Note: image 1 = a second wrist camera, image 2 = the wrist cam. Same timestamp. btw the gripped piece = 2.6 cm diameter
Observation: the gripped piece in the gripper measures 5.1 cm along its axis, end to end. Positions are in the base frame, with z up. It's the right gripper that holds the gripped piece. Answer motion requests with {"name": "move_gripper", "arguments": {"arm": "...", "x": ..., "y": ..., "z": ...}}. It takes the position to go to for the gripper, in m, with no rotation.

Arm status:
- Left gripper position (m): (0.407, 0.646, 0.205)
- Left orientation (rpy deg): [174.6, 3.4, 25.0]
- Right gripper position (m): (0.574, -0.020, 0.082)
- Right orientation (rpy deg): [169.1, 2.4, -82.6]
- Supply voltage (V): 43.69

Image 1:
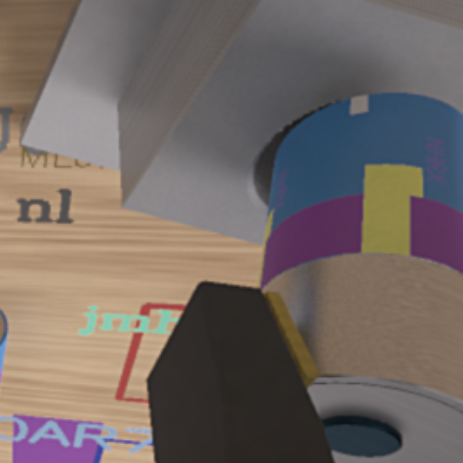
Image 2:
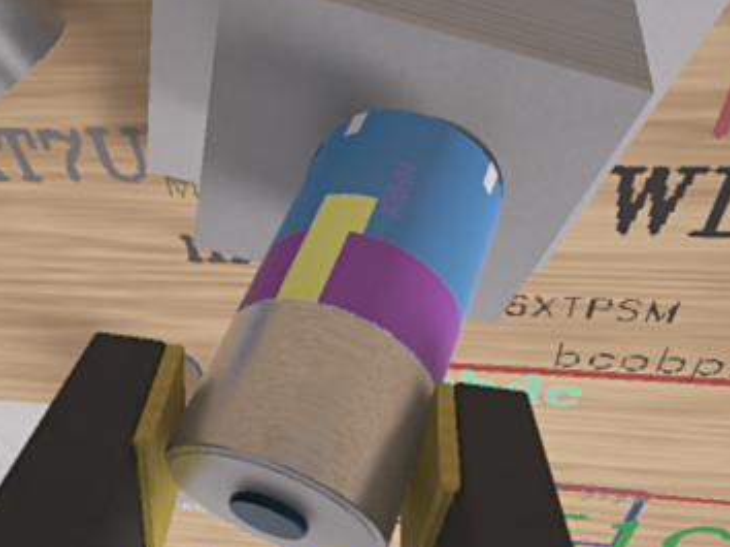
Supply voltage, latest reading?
43.69 V
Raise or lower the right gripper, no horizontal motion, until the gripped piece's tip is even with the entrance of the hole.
{"name": "move_gripper", "arguments": {"arm": "right", "x": 0.574, "y": -0.020, "z": 0.078}}
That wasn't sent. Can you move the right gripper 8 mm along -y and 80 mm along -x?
{"name": "move_gripper", "arguments": {"arm": "right", "x": 0.494, "y": -0.028, "z": 0.082}}
